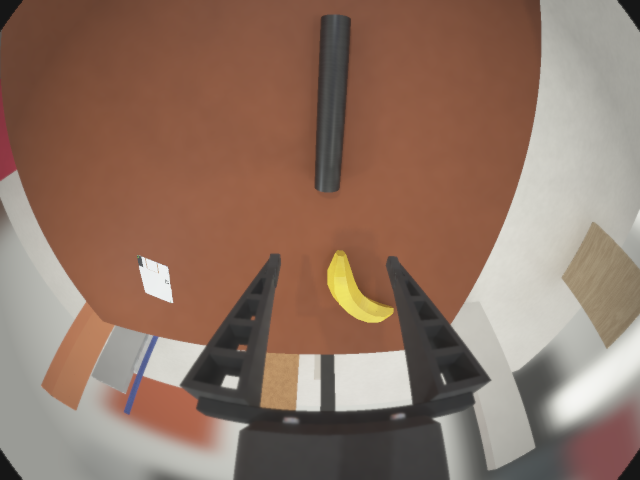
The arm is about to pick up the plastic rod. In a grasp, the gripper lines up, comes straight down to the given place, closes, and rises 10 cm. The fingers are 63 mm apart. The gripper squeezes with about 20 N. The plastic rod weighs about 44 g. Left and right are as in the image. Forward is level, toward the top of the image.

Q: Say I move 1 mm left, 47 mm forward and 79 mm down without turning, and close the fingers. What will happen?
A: It's held firmly, and lifts cleanly.
